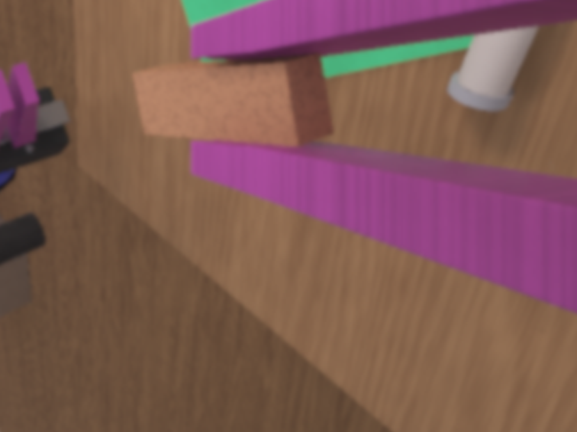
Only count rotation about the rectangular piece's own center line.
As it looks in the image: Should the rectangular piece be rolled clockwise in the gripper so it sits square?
Yes
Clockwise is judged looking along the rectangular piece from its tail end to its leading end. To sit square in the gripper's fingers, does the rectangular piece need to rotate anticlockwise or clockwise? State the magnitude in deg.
Clockwise, 13.4°
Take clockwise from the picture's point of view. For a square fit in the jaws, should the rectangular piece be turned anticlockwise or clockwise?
Clockwise
